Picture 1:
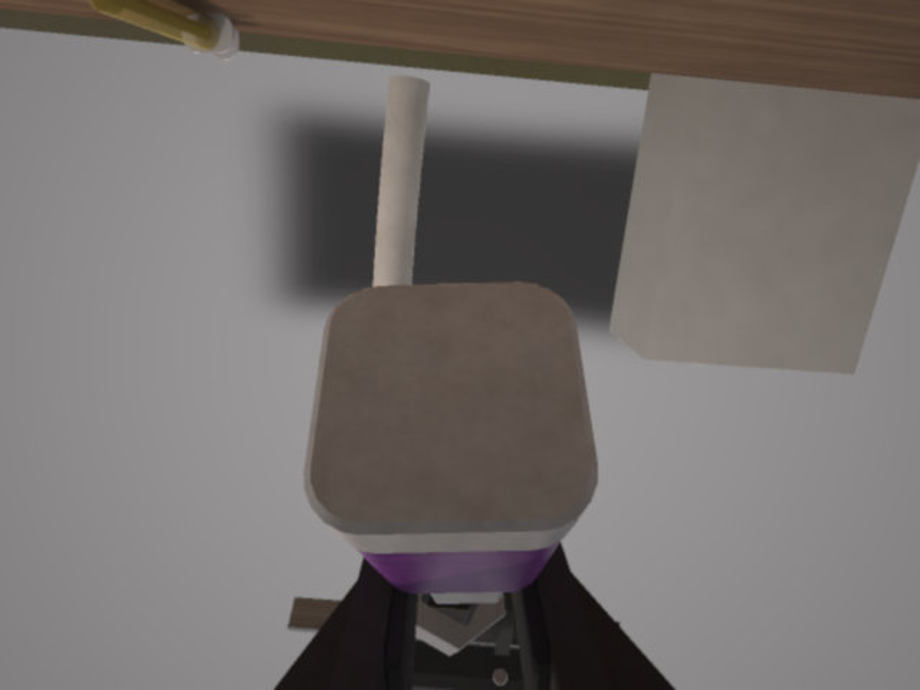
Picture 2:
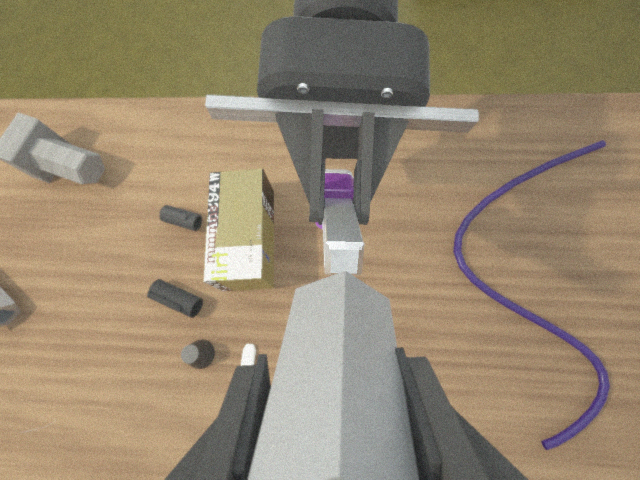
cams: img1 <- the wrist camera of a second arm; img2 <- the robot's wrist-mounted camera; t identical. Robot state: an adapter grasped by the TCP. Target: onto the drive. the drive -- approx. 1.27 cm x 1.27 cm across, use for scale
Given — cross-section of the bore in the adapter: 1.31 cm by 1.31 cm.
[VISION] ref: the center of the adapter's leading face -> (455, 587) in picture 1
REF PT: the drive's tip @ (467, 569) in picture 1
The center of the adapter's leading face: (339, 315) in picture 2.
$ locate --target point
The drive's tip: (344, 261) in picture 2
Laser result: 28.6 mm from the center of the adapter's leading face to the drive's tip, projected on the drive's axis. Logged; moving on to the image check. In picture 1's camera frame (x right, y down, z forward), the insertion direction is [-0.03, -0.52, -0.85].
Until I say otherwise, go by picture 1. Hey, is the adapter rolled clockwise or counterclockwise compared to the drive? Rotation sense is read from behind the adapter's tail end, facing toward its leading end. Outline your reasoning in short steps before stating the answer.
Across its leading end, its midline runs from (410, 562) to (502, 613)
Matched to the drive, that would run from (403, 588) to (506, 587)
So it's rolled about 27° counterclockwise
Answer: counterclockwise
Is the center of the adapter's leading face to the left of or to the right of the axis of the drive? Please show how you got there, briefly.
Leading end at (455, 587), drive at (467, 569)
Gap along the axis ≈ 28.6 mm
Pushed straight on, it lands at (450, 569)
Its miss has a component of 16.5 px left
Scale that way ≈ 4.98 px/mm
Offset = 16.5 / 4.98 = 3.3 mm
Answer: left
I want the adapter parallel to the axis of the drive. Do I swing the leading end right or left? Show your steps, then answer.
Leading end at (455, 587)
30 mm back along its center line: (450, 601)
If it were straight, that would be at (458, 600)
The difference has a component of 8.9 px left
At about 3.39 px/mm, that's 8.9 / 3.39 = 2.6 mm
Its tail end leans asin(2.6 / 30) = 5° that way, so its leading end points right
Answer: left
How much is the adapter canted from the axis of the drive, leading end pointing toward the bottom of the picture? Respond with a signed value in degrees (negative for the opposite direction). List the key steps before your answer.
Leading end at (455, 587)
30 mm back along its center line: (450, 601)
If it were straight, that would be at (458, 600)
The difference has a component of 0.5 px toward the bottom of the picture
At about 3.74 px/mm, that's 0.5 / 3.74 = 0.1 mm
Its tail end leans asin(0.1 / 30) = 0° that way
Answer: 0
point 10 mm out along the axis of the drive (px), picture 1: (467, 576)
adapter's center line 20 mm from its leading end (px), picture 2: (336, 373)
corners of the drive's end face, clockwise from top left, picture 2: (329, 247), (361, 247), (359, 275), (327, 275)
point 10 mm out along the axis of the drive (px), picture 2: (346, 277)
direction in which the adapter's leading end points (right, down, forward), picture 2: [0.08, -0.43, 0.90]
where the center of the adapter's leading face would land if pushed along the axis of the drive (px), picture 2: (334, 261)
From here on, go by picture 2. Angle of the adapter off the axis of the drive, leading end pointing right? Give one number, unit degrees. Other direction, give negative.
5
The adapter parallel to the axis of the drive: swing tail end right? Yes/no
yes
